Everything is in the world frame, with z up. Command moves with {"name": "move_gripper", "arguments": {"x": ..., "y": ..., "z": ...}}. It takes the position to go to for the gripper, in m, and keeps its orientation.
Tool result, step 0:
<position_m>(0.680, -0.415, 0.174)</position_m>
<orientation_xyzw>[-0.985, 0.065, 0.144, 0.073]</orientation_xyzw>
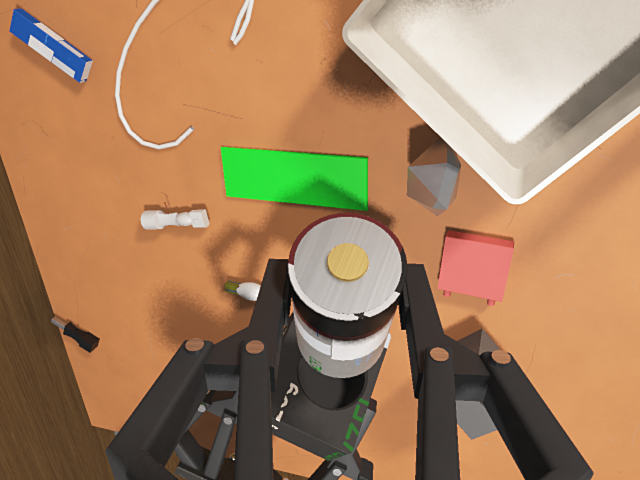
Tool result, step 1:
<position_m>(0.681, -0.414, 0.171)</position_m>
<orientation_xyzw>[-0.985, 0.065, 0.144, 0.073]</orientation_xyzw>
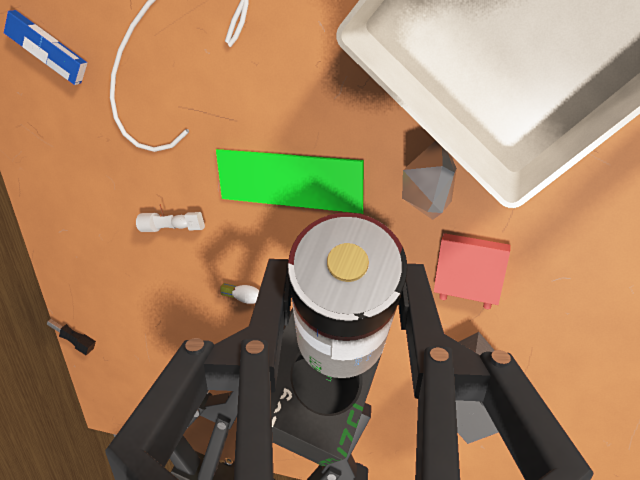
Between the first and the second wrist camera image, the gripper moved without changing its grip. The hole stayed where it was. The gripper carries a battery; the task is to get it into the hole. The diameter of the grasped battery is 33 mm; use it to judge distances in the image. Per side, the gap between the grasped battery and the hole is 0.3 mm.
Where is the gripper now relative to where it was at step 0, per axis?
(0.001, 0.001, -0.003)
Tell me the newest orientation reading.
[-0.985, 0.065, 0.144, 0.073]
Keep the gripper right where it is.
{"name": "move_gripper", "arguments": {"x": 0.681, "y": -0.414, "z": 0.171}}
